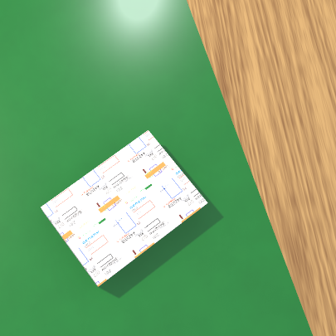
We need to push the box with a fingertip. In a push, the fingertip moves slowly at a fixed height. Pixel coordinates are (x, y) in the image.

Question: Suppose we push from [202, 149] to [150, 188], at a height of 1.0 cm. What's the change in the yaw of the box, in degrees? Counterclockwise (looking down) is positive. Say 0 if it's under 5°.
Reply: 0
